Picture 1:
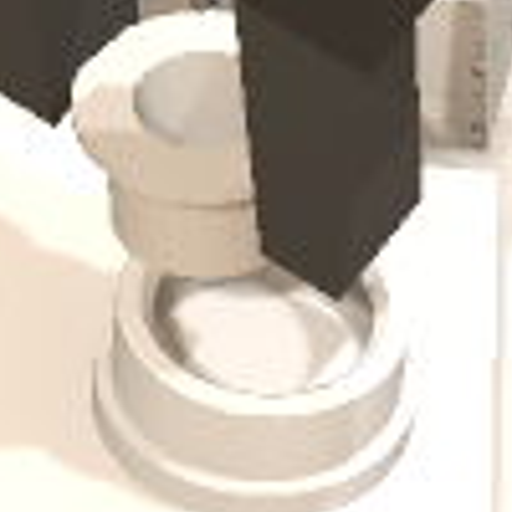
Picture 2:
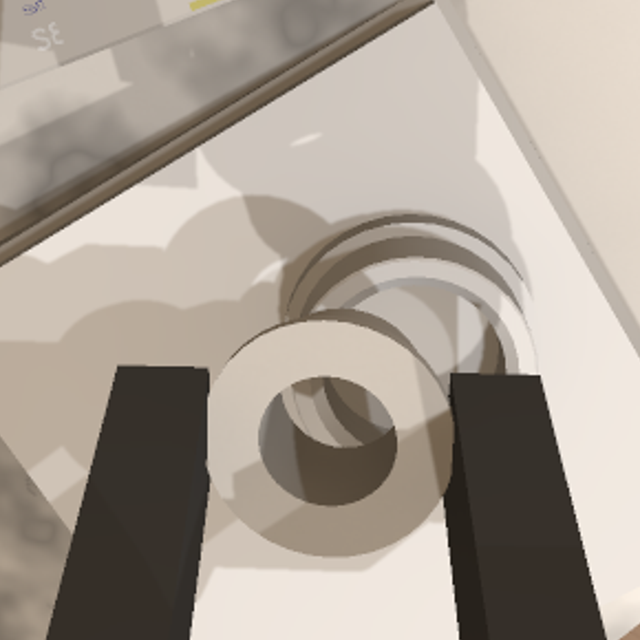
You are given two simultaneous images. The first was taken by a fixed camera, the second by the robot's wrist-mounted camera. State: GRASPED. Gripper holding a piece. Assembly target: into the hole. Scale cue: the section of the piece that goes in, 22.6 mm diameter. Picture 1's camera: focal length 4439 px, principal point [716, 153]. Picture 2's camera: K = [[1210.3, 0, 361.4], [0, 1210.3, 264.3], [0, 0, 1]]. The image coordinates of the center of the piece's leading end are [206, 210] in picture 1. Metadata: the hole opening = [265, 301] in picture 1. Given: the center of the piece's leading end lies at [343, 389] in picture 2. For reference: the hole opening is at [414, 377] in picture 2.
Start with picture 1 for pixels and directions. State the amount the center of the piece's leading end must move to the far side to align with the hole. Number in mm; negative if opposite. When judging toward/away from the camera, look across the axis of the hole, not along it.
-6

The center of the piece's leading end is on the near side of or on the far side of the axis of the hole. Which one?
Far side

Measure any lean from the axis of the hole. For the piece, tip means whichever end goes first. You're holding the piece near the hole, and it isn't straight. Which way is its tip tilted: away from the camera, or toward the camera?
toward

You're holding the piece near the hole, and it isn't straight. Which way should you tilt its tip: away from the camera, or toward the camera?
away
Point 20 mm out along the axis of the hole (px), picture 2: [421, 435]
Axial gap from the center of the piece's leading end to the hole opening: 8 mm
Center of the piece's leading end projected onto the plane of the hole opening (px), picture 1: [202, 256]
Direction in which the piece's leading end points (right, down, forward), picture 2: [0.09, -0.26, 0.96]
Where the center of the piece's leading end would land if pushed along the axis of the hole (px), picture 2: [344, 368]
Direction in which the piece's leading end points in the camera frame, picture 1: [-0.07, 0.73, 0.68]
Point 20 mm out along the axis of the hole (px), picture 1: [279, 183]

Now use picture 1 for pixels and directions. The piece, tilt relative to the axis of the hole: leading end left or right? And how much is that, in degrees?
5 deg right

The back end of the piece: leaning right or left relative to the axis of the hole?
Left
